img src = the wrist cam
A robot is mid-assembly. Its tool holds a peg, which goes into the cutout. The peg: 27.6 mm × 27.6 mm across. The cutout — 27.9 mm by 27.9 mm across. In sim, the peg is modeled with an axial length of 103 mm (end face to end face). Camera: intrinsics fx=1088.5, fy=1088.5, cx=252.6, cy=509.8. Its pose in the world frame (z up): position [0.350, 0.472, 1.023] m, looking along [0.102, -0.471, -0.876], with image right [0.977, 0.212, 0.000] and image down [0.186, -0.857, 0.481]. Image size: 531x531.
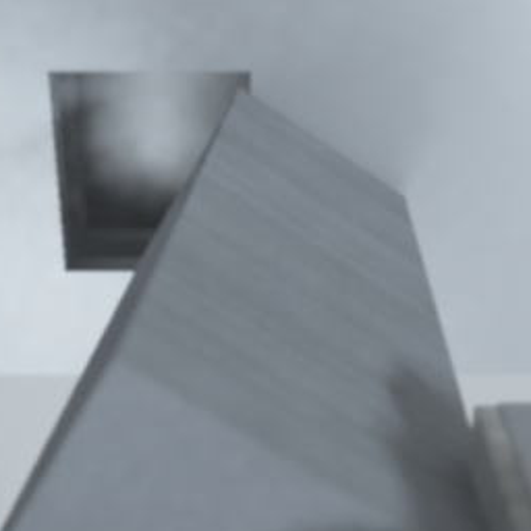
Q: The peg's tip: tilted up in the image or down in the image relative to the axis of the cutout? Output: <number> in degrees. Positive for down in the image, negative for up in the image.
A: 0

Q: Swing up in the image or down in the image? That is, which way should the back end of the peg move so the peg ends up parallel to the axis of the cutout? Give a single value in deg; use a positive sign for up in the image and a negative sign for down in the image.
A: 0

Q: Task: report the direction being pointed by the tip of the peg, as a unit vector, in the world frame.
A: [0.05, 0.01, -1.00]

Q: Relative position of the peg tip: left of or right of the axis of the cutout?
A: Right

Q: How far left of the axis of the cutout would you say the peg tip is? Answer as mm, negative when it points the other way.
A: -17

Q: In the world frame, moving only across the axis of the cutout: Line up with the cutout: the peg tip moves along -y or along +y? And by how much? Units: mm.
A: 3 mm +y

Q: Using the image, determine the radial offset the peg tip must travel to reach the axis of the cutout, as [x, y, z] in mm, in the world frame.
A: [-17.9, 3.2, 0.0]

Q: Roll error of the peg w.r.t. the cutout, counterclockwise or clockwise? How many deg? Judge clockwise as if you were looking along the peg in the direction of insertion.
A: 32° clockwise

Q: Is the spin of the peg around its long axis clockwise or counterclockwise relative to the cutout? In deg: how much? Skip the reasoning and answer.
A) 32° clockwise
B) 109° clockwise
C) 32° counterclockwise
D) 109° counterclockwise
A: A

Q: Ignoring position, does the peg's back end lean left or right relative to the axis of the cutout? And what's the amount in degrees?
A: 3° left

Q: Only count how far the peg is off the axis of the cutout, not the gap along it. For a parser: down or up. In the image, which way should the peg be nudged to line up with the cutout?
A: up

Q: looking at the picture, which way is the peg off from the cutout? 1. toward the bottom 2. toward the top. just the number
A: 1
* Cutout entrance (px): (153, 176)
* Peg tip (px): (271, 226)
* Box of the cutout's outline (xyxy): [47, 71, 251, 271]
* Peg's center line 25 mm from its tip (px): (263, 277)
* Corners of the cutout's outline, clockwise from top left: (47, 71), (251, 71), (251, 271), (64, 271)
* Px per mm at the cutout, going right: 7.0
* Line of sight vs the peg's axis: 14°
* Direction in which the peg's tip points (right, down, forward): [0.06, -0.48, 0.87]
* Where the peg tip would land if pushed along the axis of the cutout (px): (271, 224)
